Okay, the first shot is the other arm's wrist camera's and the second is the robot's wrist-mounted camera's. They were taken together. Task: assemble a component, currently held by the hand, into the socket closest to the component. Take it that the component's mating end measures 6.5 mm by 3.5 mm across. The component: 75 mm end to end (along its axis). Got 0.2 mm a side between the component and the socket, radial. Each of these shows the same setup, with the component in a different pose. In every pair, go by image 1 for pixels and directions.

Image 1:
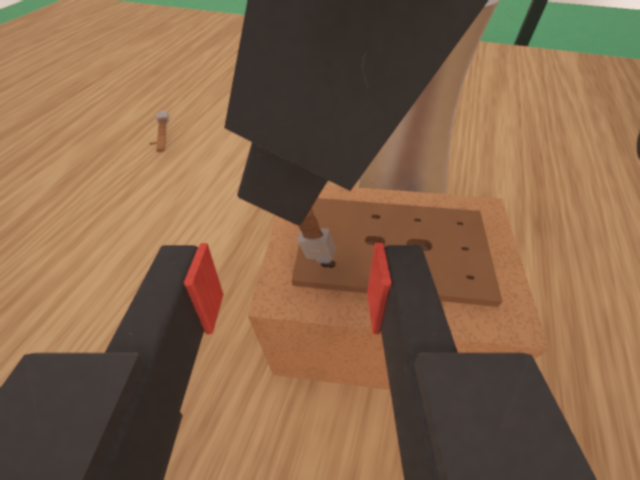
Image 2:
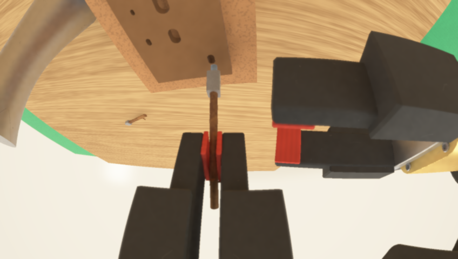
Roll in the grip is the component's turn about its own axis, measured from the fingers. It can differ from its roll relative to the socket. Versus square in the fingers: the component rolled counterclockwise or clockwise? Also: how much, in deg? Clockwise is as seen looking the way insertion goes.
0°
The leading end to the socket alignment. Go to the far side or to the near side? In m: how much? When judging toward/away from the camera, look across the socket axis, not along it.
far side, 0.0015 m
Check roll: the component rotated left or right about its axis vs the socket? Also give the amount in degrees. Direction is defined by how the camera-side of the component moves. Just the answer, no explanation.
left, 7°
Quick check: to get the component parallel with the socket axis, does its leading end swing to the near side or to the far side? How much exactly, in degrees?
far side, 3°

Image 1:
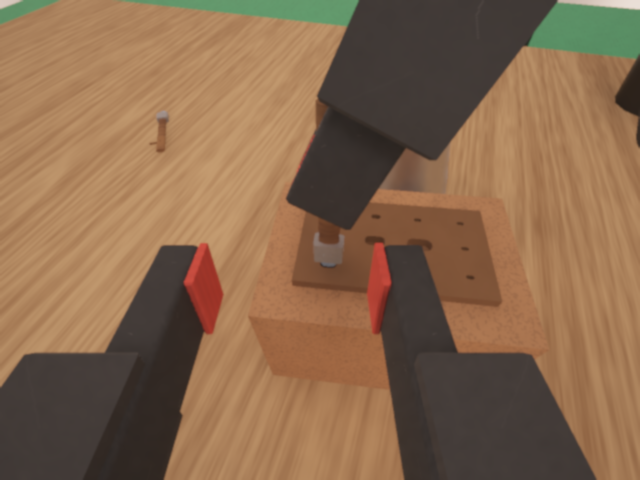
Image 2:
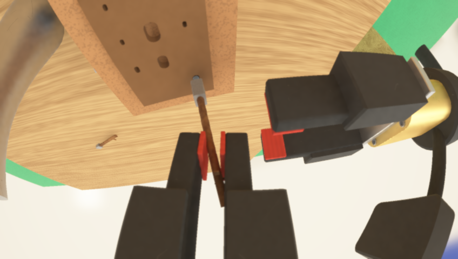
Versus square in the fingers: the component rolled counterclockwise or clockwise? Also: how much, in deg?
0°
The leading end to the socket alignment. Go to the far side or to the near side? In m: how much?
near side, 0.0001 m
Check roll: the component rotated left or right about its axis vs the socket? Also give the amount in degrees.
0°
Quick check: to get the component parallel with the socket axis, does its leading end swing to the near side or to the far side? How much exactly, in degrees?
0°

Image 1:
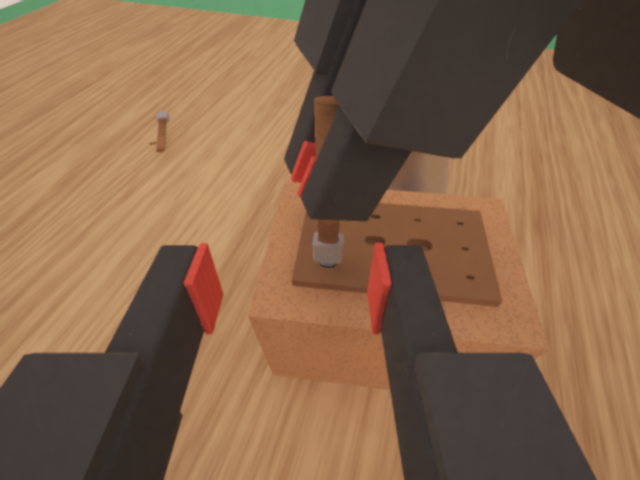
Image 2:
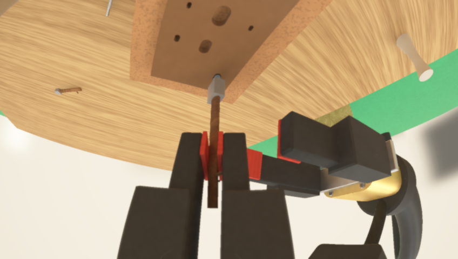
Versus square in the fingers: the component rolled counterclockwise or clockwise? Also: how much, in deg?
clockwise, 26°
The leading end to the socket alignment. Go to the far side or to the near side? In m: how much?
near side, 0.0001 m
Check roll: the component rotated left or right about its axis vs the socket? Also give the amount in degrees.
0°
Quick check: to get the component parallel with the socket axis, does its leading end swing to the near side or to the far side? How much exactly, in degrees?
0°
